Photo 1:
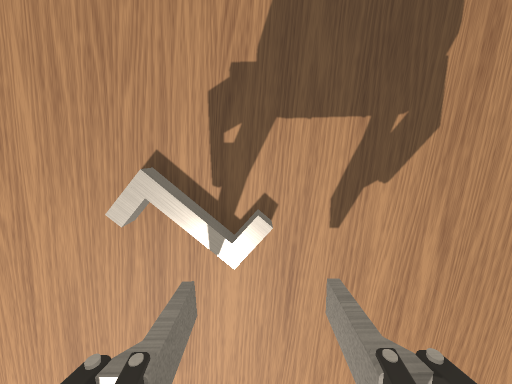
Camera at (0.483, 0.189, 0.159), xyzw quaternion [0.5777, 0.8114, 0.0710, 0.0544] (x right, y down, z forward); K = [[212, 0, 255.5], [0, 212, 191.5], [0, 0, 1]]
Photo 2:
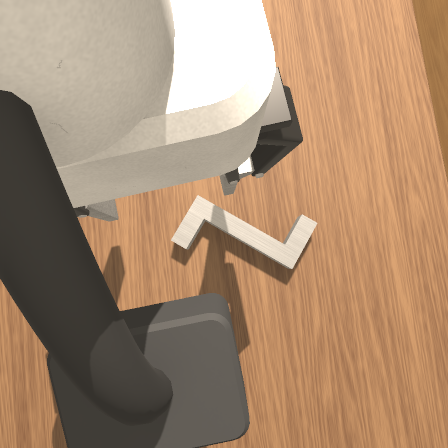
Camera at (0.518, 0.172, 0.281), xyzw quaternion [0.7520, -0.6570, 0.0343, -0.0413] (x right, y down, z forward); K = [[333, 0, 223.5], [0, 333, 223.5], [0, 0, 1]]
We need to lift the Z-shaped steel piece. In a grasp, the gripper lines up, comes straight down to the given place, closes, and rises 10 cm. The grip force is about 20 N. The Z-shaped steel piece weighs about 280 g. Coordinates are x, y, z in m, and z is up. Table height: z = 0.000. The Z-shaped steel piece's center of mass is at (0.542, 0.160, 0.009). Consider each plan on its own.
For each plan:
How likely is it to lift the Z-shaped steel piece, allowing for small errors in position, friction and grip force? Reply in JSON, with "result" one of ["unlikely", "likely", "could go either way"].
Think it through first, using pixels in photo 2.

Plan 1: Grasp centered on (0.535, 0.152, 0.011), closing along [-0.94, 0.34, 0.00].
Open fingertips: (230, 284) and (273, 201)
Their height above the table: 0.011 m
Way in: clear.
The fingers overlap it by 0.006 m from their tips.
Width at the pads: 0.014 m
Once gripped, the pads press on it head-on.
Weight: about 280 g
Center of mass: (243, 232), 0.009 m horizontally from the middle of where it's gripped
The pads can hold that.
Answer: {"result": "likely"}

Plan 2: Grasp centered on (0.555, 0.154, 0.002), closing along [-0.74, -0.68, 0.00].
Open fingertips: (225, 183) and (278, 256)
Their height above the table: 0.002 m
Way in: a finger hits the Z-shaped steel piece at (297, 255).
Answer: {"result": "unlikely"}

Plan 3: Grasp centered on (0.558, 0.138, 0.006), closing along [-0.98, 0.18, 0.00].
Open fingertips: (258, 261) and (285, 175)
Their height above the table: 0.006 m
Way in: clear.
The fingers overlap it by 0.012 m from their tips.
Width at the pads: 0.015 m
Once gripped, the pads press on it head-on.
Weight: about 280 g
Center of mass: (243, 232), 0.019 m horizontally from the middle of where it's gripped
The pads can hold that.
Answer: {"result": "likely"}

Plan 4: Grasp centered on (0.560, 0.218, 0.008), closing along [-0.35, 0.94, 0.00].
Open fingertips: (131, 211) and (221, 191)
Their height above the table: 0.008 m
Way in: clear.
The fingers overlap it by 0.009 m from their tips.
They only catch its edge, so the first finger pushes it aside.
Answer: {"result": "unlikely"}

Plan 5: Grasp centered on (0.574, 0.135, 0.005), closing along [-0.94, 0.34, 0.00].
Open fingertips: (256, 239) and (297, 160)
Their height above the table: 0.005 m
Way in: a finger hits the Z-shaped steel piece at (267, 253).
Answer: {"result": "unlikely"}

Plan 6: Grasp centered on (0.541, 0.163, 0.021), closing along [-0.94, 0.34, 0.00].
Open fingertips: (218, 276) and (262, 190)
Their height above the table: 0.021 m
Way in: clear.
Between the pads: nothing. They close 0.004 m short of it.
Answer: {"result": "unlikely"}
